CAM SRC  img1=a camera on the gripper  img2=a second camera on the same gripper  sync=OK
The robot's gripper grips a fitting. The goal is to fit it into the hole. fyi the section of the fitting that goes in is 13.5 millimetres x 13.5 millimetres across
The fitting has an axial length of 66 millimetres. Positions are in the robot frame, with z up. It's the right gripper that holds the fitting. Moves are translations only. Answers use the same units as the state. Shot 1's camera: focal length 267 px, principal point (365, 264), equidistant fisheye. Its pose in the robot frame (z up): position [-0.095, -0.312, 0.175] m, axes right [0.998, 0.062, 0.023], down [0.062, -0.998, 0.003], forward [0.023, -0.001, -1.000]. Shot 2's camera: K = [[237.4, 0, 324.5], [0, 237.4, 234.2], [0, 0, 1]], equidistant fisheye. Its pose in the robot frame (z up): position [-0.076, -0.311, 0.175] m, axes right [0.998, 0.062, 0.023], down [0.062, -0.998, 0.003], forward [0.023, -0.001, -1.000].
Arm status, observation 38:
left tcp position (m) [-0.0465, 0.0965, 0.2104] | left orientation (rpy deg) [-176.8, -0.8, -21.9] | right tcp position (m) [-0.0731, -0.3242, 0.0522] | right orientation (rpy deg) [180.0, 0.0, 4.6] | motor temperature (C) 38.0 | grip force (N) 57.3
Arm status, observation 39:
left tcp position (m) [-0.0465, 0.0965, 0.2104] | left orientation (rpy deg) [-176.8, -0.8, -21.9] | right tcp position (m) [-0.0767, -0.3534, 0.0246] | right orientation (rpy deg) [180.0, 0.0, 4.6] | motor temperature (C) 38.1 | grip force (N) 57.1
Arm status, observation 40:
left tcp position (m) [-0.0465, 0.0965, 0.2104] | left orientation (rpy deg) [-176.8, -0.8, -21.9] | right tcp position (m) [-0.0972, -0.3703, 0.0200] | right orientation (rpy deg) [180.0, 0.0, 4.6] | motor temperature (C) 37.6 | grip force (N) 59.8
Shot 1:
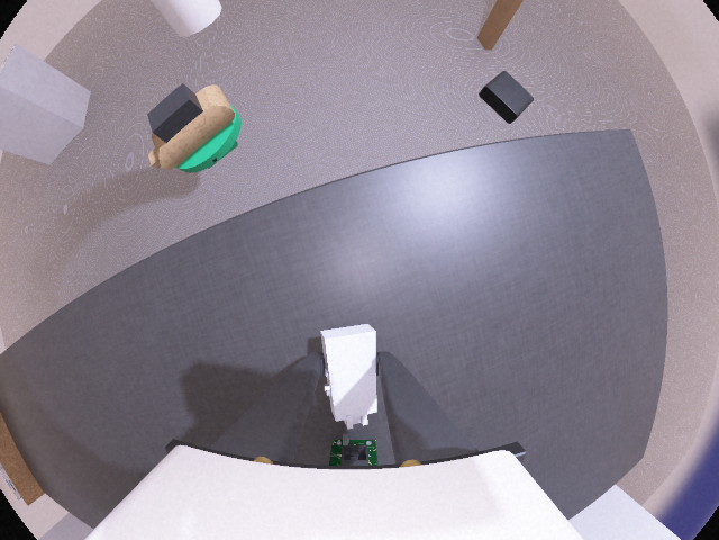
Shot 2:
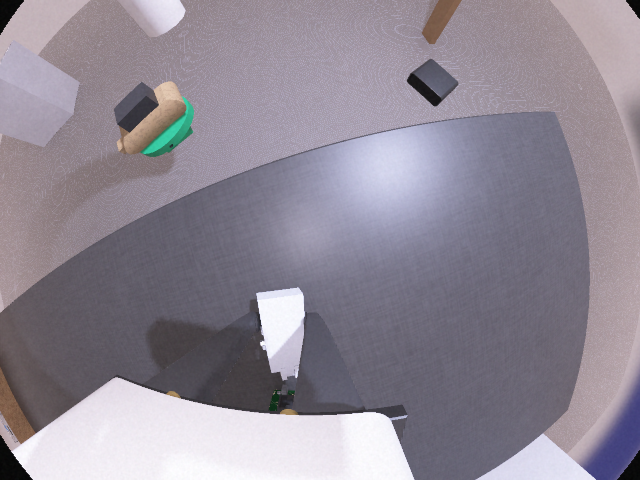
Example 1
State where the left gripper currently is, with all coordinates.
[-0.0465, 0.0965, 0.2104]

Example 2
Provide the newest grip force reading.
59.8 N

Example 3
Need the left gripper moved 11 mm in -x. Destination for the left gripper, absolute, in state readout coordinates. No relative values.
[-0.0575, 0.0965, 0.2104]
